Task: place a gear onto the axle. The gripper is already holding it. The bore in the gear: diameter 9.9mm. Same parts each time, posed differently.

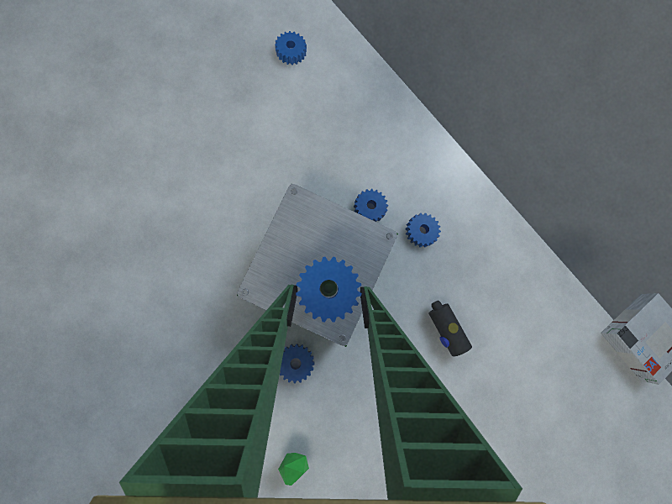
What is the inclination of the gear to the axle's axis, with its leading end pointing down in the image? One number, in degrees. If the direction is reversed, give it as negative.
0.0
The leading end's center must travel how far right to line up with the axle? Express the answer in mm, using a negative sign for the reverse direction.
-0.1

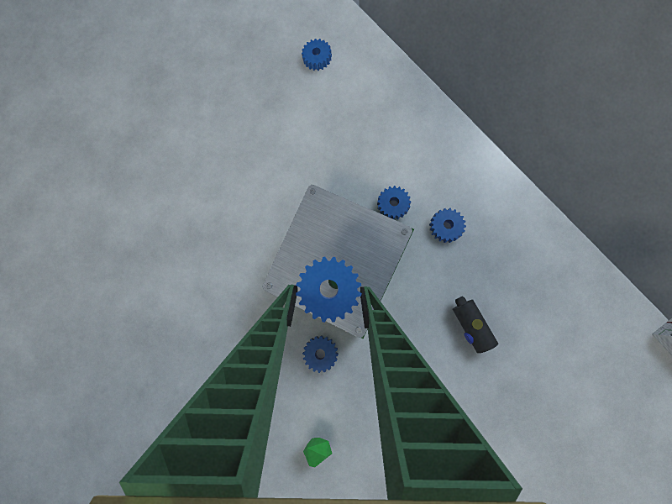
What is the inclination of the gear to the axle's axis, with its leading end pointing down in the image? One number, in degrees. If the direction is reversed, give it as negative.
0.1
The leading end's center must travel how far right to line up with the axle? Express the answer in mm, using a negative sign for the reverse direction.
1.9

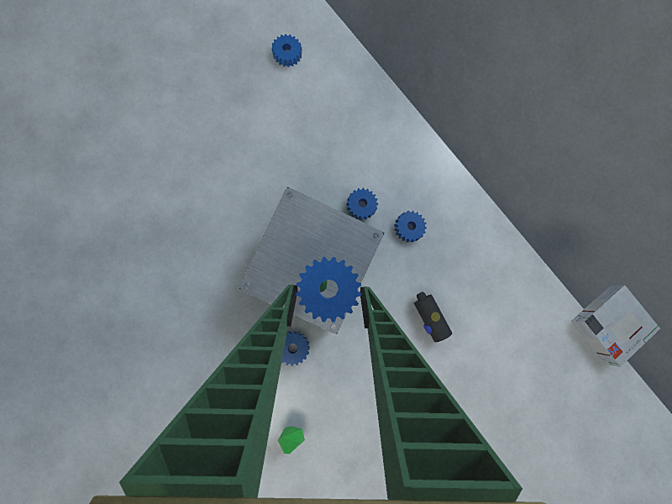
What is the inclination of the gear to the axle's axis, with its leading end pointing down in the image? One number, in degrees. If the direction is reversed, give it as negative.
2.7
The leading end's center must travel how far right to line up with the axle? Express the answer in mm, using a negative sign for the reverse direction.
-6.0

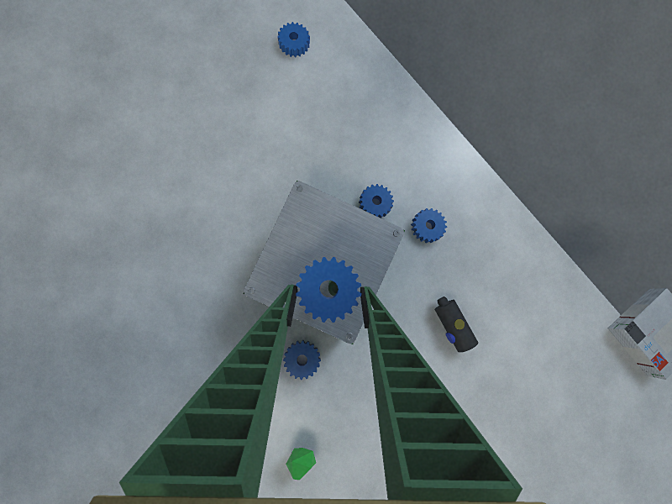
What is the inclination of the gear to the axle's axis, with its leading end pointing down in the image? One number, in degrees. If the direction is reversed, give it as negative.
0.0
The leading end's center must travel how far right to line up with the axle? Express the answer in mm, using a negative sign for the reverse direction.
4.3

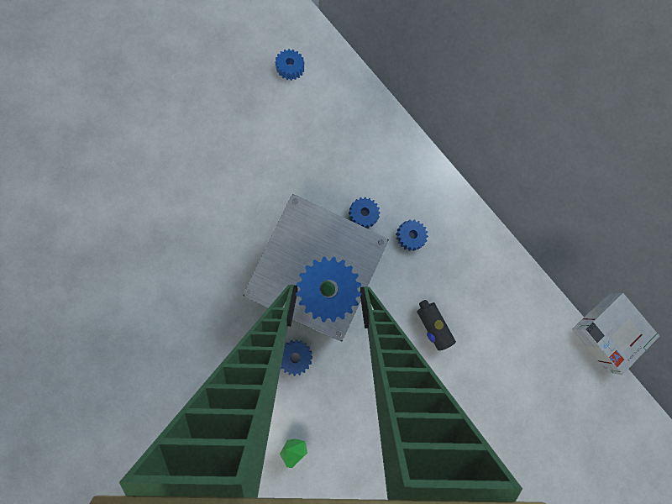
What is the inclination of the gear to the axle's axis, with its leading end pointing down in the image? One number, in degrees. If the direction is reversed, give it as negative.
0.0
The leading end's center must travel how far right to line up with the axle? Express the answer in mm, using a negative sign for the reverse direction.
0.0

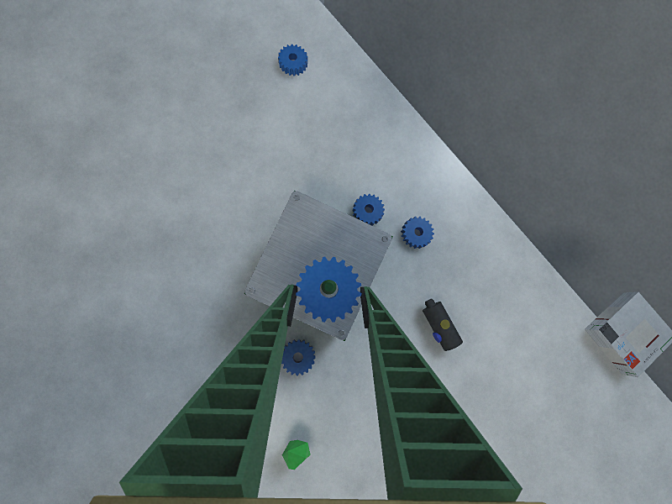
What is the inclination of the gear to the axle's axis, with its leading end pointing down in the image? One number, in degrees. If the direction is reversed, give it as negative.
0.0
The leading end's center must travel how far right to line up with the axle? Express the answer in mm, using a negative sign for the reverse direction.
0.0

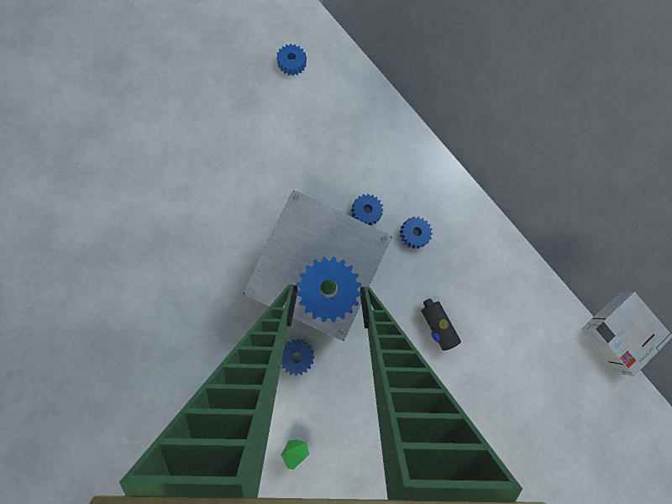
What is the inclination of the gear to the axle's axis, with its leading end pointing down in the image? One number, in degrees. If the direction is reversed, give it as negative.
0.4
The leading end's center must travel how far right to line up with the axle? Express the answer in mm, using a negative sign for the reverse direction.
0.0

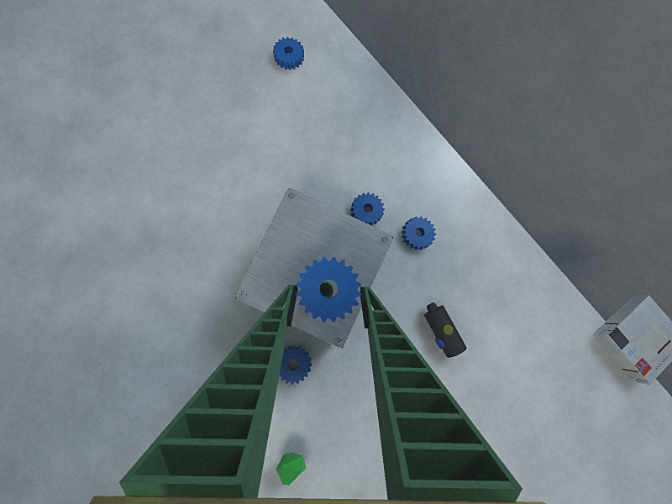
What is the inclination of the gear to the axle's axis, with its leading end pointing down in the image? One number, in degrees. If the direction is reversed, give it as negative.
-0.3
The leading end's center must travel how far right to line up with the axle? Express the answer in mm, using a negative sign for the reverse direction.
-2.2
